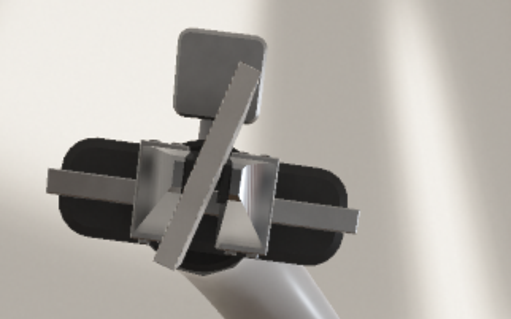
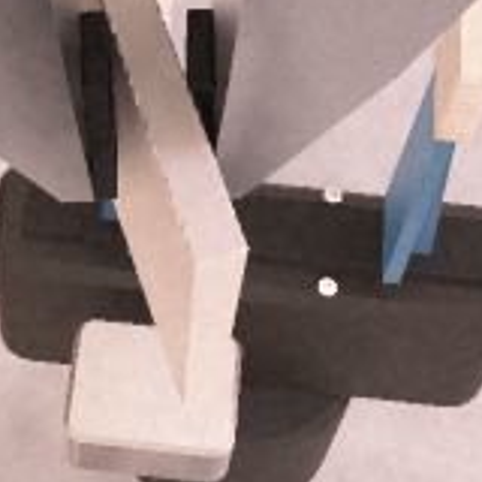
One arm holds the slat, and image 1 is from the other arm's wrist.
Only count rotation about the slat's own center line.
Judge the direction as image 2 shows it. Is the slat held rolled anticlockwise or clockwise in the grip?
anticlockwise

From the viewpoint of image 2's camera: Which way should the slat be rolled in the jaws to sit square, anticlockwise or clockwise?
clockwise

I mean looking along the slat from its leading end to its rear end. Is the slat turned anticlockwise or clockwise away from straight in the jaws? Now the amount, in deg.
17.3° clockwise

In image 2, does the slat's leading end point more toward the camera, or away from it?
away

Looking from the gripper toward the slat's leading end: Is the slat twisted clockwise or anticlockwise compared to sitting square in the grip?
anticlockwise
